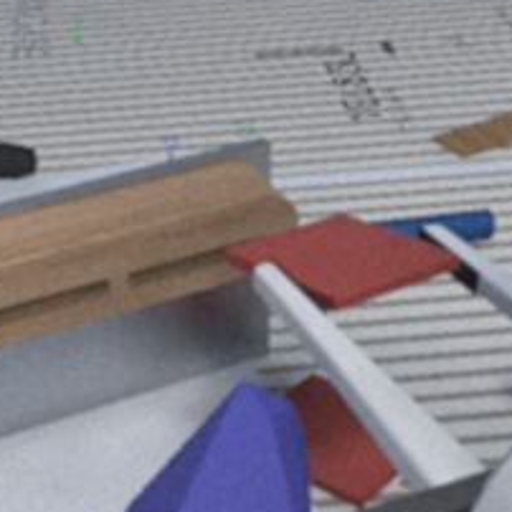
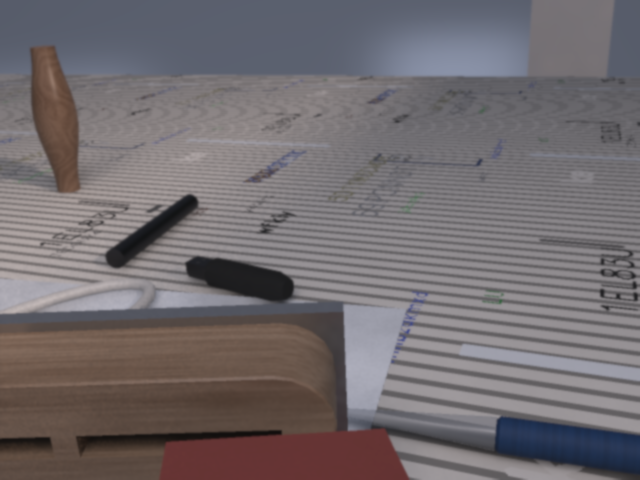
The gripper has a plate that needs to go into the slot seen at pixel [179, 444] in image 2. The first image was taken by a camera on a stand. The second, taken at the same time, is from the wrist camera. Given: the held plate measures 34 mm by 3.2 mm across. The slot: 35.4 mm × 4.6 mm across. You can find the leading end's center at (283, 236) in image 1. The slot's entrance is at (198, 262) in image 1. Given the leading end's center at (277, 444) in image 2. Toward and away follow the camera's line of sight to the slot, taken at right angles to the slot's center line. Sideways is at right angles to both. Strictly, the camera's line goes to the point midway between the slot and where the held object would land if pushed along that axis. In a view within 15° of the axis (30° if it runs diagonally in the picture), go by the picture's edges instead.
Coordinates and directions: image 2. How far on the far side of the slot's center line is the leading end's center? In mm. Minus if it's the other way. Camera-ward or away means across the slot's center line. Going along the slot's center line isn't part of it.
-10.6
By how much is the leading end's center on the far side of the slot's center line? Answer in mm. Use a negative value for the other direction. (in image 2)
-10.6
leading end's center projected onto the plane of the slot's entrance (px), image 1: (266, 220)
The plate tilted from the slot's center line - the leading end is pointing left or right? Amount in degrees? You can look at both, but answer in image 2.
left, 6°
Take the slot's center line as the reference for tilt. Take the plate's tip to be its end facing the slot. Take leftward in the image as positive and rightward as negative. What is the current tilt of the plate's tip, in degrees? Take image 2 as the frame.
6°
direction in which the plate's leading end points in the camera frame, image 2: [-0.12, -0.19, 0.97]
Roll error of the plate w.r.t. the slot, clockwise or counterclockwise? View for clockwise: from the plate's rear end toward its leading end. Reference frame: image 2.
clockwise
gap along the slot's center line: 8.6 mm
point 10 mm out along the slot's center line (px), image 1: (217, 282)
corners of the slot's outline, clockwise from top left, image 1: (127, 272), (265, 234), (265, 251), (128, 290)
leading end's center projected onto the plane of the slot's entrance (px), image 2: (280, 411)
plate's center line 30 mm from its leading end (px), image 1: (369, 271)
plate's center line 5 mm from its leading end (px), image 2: (279, 460)
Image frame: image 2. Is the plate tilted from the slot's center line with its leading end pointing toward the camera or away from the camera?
away
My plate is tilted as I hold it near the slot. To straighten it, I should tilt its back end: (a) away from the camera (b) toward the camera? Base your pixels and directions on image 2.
a
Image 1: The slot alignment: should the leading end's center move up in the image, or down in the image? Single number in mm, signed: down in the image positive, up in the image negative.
17.8
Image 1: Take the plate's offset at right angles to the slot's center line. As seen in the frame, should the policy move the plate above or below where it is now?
Below
